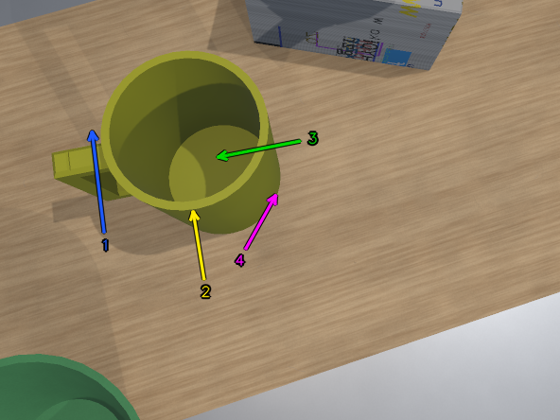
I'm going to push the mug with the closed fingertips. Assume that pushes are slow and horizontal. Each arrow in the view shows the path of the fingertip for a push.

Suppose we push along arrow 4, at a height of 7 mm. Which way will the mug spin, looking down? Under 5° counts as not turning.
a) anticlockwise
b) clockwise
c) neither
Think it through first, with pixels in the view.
The push goes from (245, 248) to (275, 195).
In the view, it goes mostly up.
The center of mass is at (197, 162). Projected to the push's height, it's at (210, 176).
The push's line passes right of the center of mass.
Pushing up, right of the center of mass, turns it counterclockwise.
Answer: a
